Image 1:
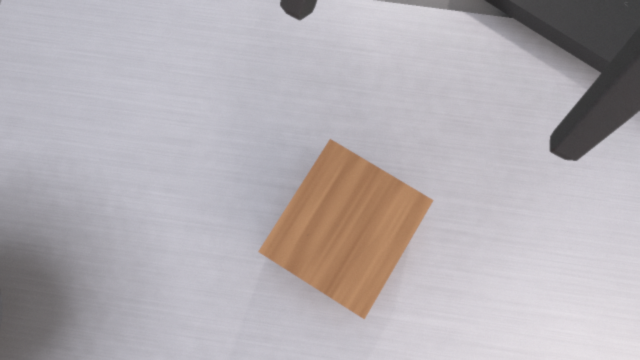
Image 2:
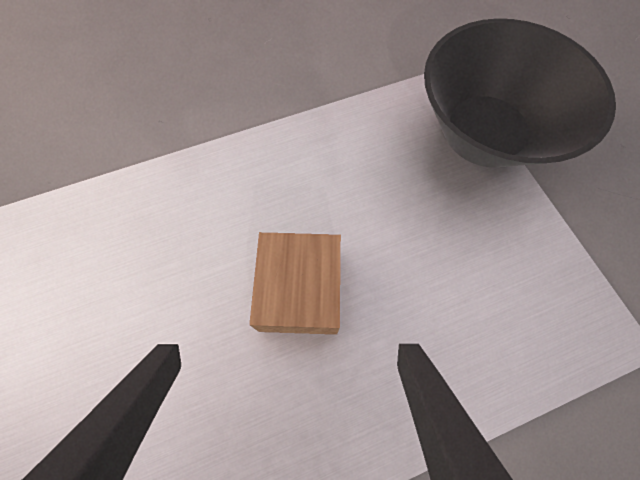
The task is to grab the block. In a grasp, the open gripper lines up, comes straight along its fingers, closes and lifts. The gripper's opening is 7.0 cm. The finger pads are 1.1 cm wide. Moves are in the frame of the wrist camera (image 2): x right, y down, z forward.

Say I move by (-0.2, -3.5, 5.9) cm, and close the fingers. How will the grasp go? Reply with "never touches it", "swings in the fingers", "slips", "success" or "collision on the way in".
never touches it

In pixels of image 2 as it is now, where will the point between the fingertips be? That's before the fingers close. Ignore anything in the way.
(295, 242)

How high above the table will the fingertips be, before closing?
3.1 cm

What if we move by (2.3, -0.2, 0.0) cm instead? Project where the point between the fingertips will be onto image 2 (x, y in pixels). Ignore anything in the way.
(359, 348)

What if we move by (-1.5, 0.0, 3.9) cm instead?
(262, 325)

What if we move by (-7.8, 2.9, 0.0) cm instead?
(45, 445)

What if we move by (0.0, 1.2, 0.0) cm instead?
(289, 391)
